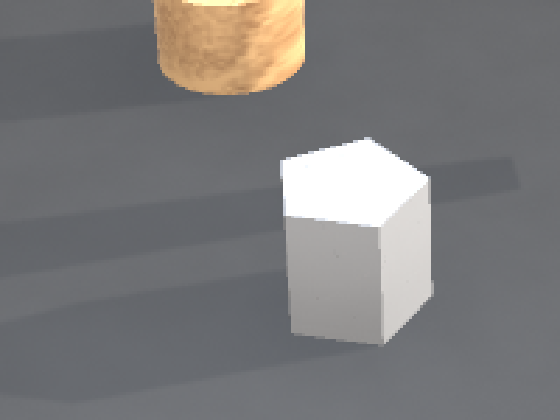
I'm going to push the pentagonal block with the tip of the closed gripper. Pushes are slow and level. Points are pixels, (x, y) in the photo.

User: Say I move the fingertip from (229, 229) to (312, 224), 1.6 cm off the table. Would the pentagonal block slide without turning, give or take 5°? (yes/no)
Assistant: no
